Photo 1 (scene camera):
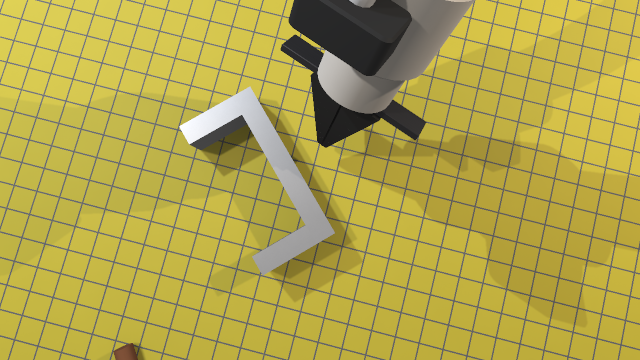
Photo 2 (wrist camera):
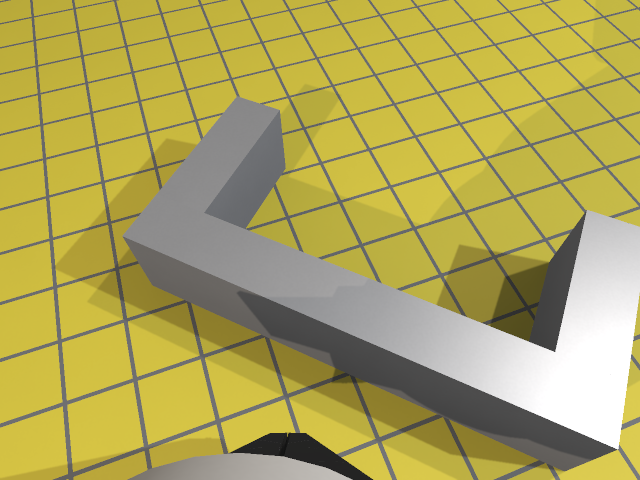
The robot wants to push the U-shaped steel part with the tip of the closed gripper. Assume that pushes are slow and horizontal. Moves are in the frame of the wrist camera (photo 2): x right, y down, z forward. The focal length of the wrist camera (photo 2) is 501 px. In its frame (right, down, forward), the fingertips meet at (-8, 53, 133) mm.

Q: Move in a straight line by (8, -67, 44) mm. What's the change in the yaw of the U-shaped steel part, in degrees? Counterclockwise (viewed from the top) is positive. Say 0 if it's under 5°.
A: -29

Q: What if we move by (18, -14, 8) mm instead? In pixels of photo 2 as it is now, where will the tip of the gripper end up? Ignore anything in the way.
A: (352, 379)
